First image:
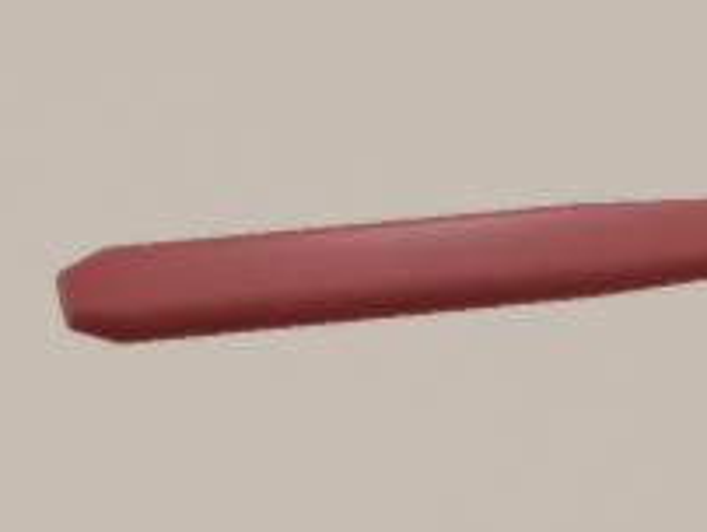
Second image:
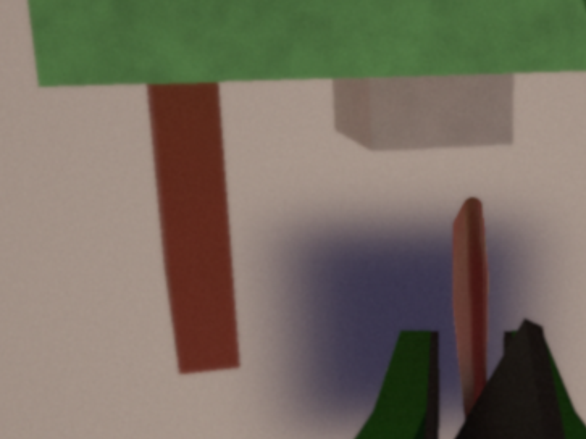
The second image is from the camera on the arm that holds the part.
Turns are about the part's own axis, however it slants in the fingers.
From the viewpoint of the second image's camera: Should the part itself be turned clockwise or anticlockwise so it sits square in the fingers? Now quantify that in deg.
Anticlockwise, 27°

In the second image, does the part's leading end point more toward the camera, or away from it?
Away
